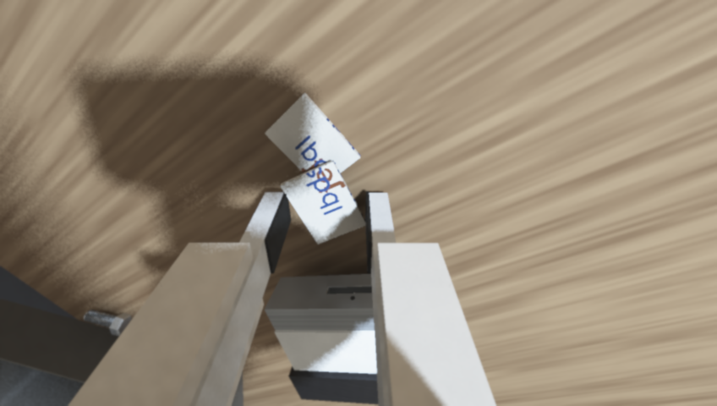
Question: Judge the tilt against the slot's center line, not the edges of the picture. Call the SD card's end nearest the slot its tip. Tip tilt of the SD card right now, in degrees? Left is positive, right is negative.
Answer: -13°

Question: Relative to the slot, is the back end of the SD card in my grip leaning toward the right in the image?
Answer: No

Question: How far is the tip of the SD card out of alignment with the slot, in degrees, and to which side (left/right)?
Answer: 13 degrees, right

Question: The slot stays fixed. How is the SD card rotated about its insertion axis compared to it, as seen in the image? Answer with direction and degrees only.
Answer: counterclockwise 10 degrees

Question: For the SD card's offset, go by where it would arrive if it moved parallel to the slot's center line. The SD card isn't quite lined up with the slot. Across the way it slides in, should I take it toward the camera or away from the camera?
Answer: toward

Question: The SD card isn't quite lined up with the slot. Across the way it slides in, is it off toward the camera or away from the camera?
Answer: away

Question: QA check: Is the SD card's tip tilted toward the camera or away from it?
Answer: The tip is tilted 5° toward the camera.
